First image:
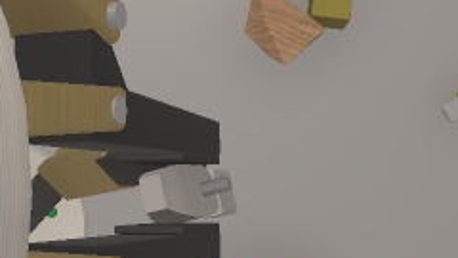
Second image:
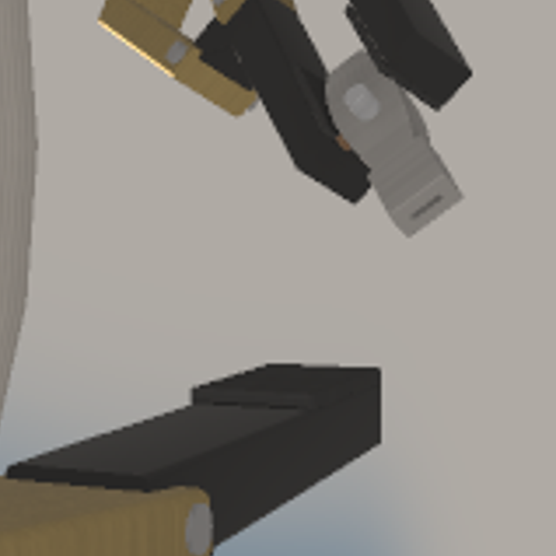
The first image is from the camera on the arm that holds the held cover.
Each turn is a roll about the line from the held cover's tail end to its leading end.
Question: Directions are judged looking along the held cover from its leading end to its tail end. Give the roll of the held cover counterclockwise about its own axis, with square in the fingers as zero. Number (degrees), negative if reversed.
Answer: -13.7
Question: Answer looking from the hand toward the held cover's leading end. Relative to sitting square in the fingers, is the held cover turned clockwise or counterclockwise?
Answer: Counterclockwise
